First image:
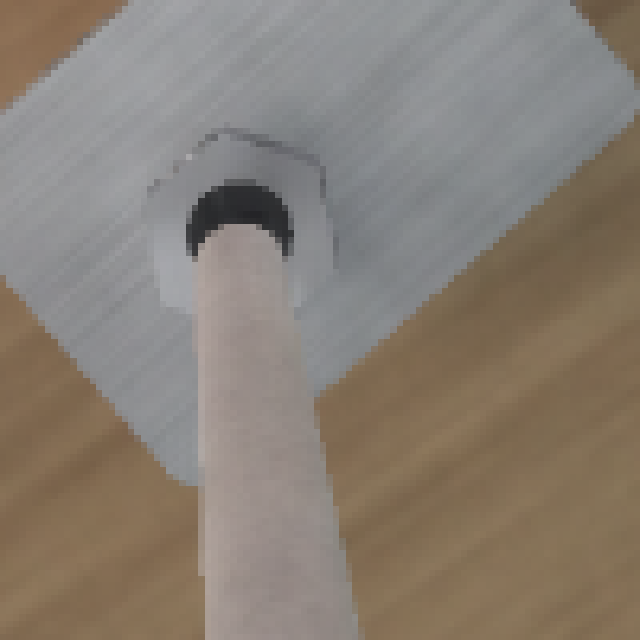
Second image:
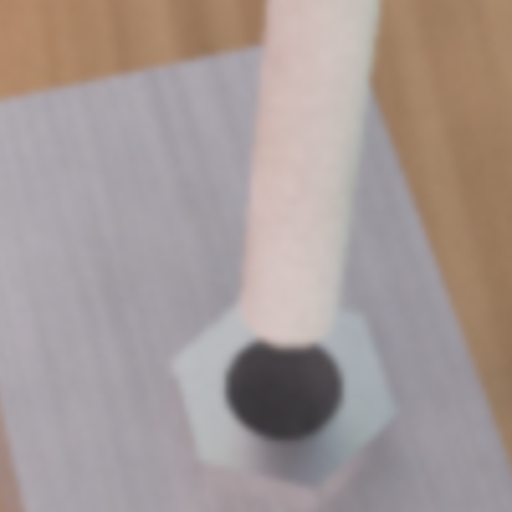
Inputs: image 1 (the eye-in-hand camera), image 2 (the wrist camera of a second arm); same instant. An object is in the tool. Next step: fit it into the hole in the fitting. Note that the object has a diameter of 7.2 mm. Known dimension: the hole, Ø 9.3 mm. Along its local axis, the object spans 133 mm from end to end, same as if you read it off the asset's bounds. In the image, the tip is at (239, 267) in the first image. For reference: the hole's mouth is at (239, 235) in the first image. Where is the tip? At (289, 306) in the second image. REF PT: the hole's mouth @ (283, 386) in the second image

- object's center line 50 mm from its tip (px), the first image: (268, 517)
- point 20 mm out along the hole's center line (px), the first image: (219, 303)
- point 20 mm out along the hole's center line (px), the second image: (290, 247)
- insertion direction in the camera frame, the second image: [-0.01, 0.65, 0.76]
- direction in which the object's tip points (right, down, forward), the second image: [-0.06, 0.72, 0.70]
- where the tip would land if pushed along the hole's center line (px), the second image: (286, 378)
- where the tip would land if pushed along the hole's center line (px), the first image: (248, 233)
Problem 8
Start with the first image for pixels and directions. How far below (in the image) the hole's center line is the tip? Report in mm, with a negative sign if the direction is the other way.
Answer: 0
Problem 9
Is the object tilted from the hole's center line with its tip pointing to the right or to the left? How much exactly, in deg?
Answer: left, 6°
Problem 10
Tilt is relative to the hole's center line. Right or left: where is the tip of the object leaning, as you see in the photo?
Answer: left
